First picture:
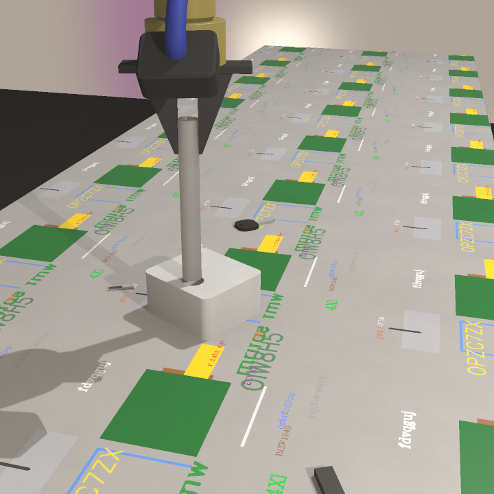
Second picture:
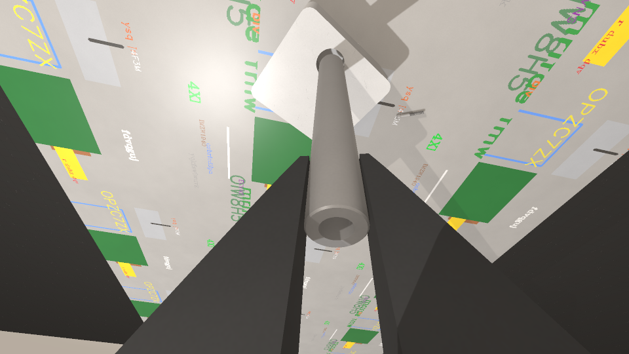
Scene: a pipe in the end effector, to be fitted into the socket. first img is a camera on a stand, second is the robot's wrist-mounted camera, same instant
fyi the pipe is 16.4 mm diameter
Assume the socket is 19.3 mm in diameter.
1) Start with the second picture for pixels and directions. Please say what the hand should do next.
Move the pipe 1.3 mm towards the camera. Then guide it straight in.
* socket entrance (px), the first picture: (192, 280)
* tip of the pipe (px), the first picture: (192, 277)
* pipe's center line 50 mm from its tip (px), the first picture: (190, 223)
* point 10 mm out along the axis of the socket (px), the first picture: (192, 270)
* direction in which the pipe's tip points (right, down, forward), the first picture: [-0.01, 0.91, 0.42]
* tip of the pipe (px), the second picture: (331, 67)
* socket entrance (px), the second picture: (330, 64)
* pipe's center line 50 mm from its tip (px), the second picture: (332, 95)
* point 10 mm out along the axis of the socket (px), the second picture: (330, 68)
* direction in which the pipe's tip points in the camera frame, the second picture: [0.04, -0.63, 0.77]
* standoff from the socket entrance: 2.7 mm
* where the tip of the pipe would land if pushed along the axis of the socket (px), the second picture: (331, 66)
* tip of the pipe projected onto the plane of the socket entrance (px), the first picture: (192, 279)
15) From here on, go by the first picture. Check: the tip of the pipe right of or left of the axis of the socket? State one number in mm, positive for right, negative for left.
-0.4
